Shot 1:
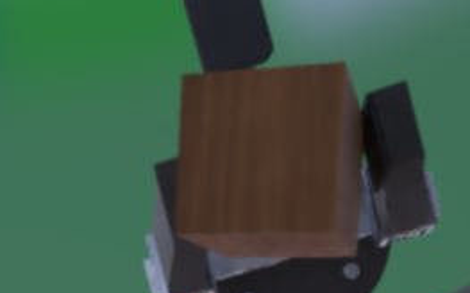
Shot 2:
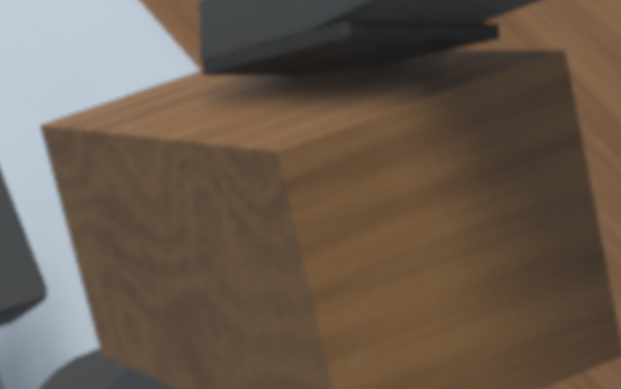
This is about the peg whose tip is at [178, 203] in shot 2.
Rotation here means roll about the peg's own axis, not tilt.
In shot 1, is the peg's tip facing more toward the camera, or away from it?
Toward
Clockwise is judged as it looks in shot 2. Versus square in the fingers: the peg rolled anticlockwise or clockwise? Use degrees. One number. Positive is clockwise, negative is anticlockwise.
-17
